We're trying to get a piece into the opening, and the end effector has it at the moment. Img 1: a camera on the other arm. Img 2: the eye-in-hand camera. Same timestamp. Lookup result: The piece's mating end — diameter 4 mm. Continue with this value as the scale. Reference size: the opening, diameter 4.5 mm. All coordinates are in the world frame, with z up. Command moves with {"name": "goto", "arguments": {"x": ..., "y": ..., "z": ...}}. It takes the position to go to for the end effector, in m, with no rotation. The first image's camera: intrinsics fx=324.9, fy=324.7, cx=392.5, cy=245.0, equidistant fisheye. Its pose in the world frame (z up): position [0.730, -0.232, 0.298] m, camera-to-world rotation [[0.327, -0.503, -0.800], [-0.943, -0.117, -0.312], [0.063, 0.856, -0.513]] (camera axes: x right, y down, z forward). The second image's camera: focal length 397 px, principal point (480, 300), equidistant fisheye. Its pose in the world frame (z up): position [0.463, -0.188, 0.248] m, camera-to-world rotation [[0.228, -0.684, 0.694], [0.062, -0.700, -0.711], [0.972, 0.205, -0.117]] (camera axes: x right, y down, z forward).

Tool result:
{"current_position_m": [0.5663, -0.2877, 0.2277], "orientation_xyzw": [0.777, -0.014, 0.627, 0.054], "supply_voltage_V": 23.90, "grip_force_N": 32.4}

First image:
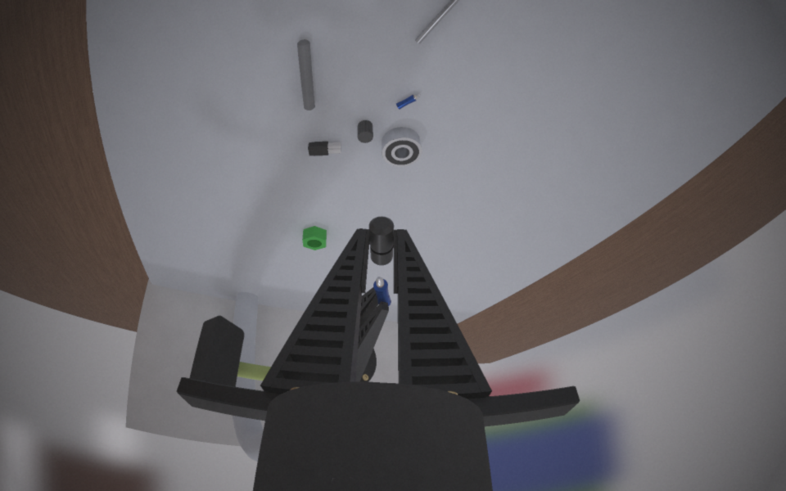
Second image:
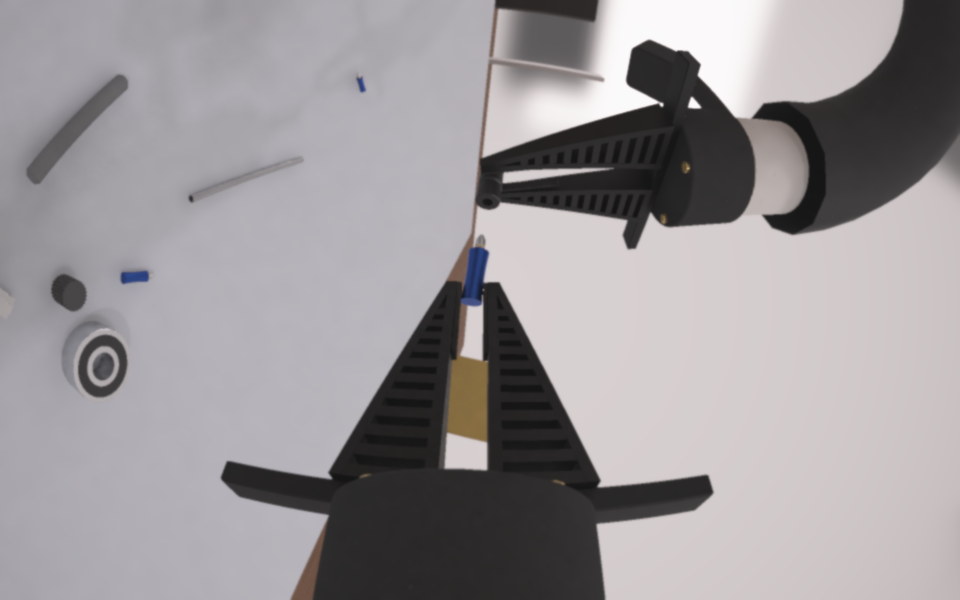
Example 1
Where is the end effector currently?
[0.5663, -0.2877, 0.2277]

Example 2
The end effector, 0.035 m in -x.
{"name": "goto", "arguments": {"x": 0.5313, "y": -0.2877, "z": 0.2277}}

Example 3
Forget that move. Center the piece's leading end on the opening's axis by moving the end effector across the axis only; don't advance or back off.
{"name": "goto", "arguments": {"x": 0.5668, "y": -0.2891, "z": 0.2277}}
